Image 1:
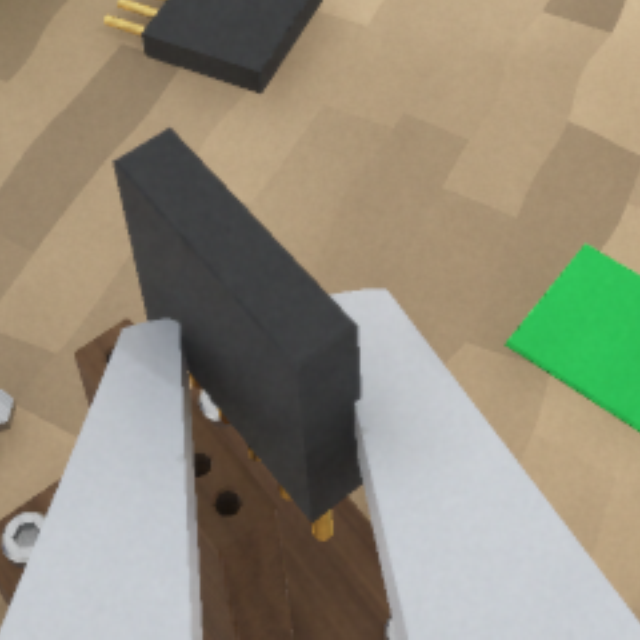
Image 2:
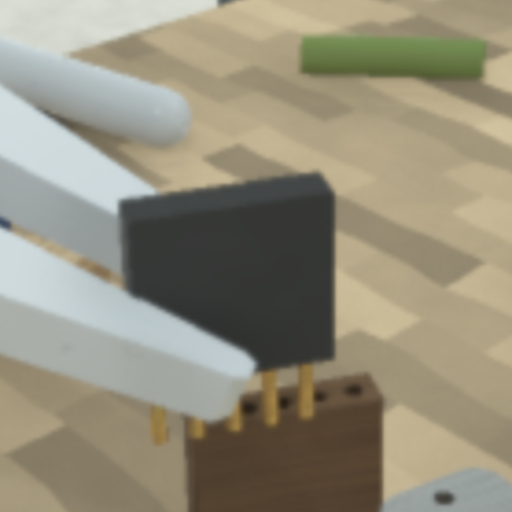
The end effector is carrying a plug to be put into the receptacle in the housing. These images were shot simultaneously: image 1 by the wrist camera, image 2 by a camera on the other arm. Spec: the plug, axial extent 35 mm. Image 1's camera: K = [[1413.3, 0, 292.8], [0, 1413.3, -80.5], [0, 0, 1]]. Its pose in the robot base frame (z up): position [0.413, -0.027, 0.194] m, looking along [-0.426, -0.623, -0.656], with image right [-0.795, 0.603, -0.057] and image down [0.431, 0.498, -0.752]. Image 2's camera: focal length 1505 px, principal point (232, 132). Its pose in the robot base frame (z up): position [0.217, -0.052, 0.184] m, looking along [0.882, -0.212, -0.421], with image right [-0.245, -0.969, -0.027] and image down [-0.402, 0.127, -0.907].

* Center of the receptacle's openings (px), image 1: (170, 426)
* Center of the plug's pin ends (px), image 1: (258, 451)
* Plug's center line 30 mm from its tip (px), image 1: (233, 273)
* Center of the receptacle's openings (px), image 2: (283, 401)
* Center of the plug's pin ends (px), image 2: (233, 427)
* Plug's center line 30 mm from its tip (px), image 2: (227, 230)
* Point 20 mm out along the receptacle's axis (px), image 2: (281, 276)
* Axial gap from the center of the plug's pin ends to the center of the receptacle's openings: 1.0 mm
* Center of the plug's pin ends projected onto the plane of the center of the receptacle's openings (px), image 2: (234, 433)
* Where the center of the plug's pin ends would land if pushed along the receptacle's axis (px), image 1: (259, 457)

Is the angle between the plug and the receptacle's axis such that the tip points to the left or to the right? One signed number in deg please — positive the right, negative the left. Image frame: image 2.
0

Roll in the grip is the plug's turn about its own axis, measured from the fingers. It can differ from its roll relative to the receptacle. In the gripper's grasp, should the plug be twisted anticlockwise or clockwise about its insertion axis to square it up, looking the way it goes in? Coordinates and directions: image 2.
Clockwise

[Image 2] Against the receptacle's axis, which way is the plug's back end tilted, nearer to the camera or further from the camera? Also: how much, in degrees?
0°

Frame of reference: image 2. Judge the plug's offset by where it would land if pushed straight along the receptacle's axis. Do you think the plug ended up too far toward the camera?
Yes

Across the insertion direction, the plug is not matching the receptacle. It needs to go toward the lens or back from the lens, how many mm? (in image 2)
Back from the lens, 7.0 mm.

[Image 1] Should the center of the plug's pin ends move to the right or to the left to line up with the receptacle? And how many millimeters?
Left, 8.2 mm

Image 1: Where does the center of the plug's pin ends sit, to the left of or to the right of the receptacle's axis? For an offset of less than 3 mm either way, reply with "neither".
Right
